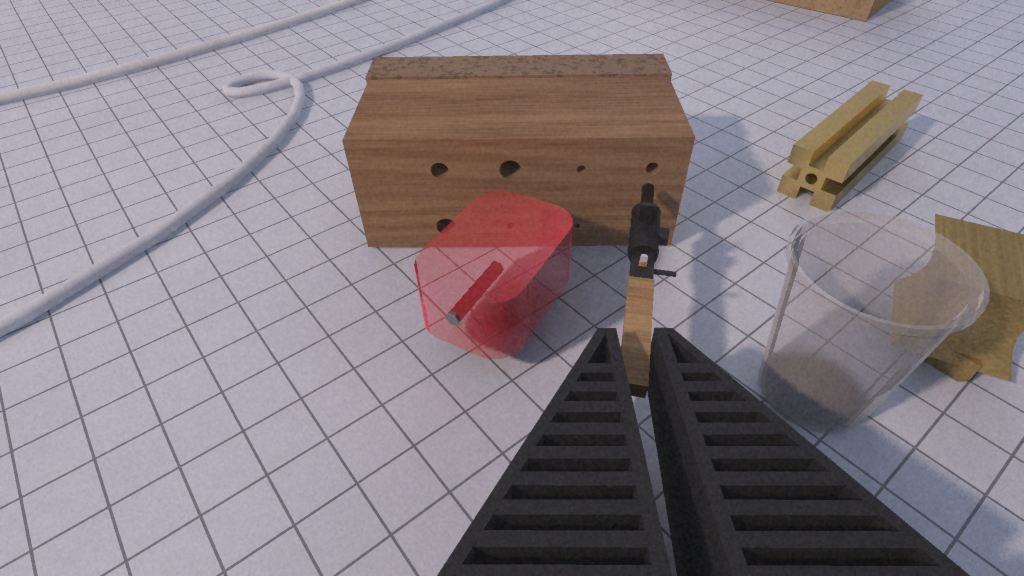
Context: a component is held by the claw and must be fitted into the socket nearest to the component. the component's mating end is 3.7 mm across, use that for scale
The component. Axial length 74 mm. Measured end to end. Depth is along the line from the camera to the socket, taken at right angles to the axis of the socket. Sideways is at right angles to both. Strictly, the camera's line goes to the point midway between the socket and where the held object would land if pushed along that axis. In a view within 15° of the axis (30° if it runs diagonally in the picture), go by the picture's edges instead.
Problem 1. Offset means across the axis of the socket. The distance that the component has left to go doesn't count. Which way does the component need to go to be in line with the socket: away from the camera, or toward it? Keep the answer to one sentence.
It needs to go toward the camera.
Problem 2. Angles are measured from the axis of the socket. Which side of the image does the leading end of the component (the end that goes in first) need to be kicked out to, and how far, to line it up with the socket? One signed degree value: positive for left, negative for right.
12°
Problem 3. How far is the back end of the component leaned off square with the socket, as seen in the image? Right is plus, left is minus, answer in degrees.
-12°
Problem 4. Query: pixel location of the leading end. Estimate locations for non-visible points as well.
(648, 187)
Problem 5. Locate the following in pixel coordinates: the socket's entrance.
(652, 168)
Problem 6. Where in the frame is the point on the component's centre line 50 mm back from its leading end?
(638, 309)
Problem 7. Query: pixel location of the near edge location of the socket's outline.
(651, 163)
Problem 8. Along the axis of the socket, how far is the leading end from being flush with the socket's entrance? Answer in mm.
4.4 mm
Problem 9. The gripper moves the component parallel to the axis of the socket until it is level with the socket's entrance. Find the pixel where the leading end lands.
(645, 179)
